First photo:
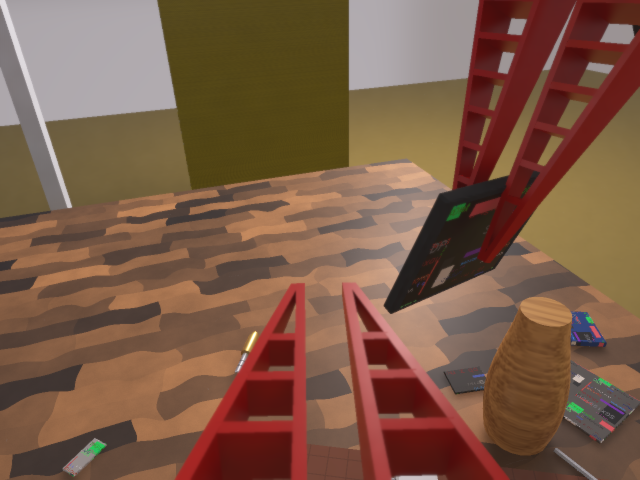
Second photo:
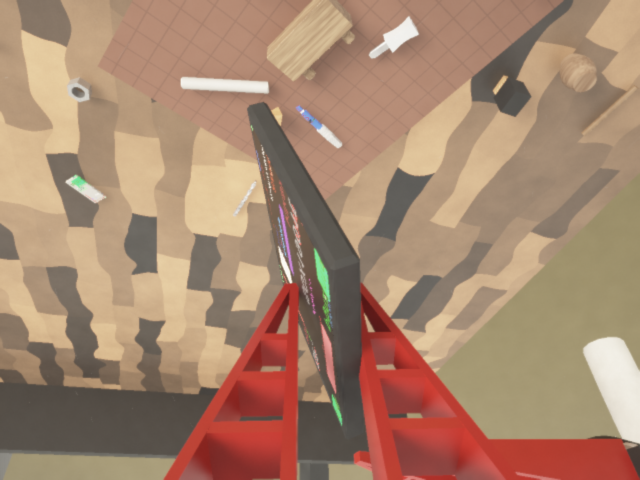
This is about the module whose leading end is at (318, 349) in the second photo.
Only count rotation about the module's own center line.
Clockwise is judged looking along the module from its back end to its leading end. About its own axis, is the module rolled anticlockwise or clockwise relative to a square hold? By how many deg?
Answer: 19° anticlockwise

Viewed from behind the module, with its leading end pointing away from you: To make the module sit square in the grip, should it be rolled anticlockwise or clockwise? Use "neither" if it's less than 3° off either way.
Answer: Clockwise

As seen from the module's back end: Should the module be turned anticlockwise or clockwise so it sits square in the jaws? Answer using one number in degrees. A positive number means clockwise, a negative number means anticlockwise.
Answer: 19

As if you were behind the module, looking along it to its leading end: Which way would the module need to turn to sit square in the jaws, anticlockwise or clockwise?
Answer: Clockwise
